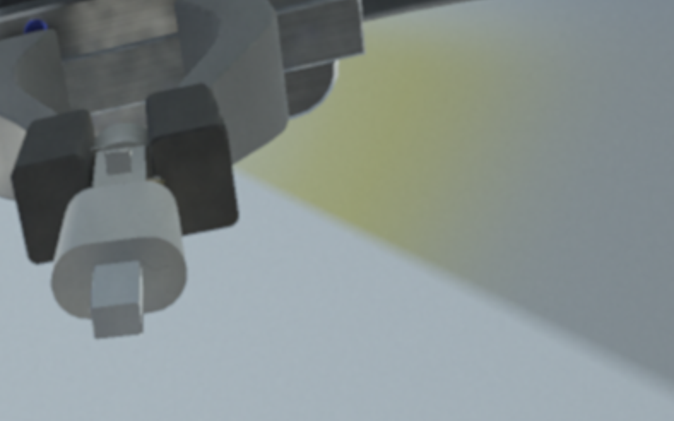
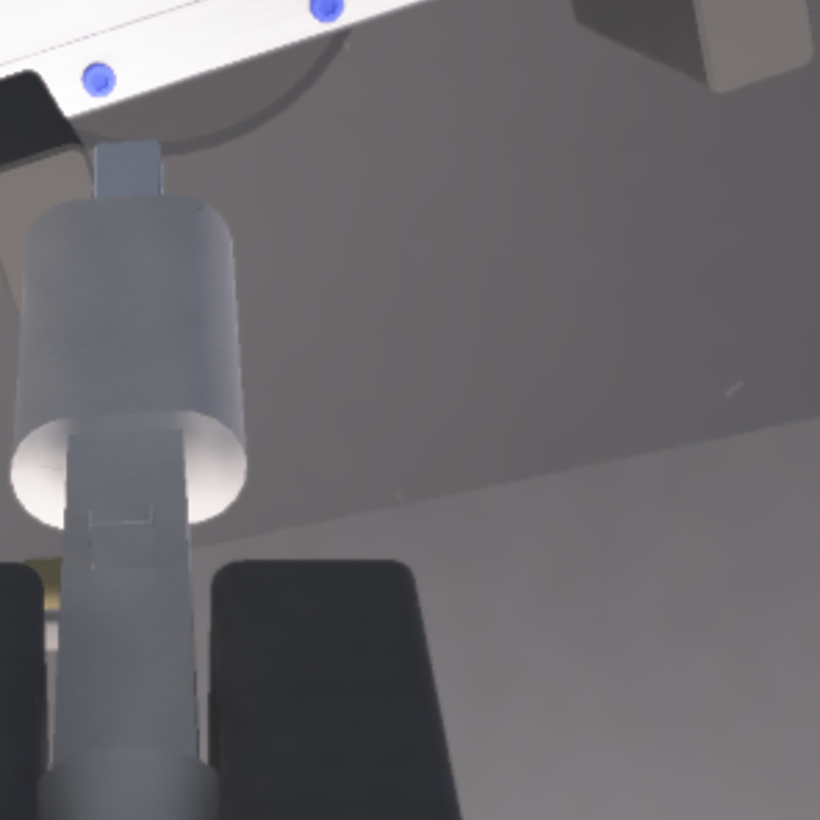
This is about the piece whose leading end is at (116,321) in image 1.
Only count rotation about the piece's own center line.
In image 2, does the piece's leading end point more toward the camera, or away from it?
Away
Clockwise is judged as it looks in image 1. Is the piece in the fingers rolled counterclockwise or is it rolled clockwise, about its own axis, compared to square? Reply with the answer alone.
Clockwise
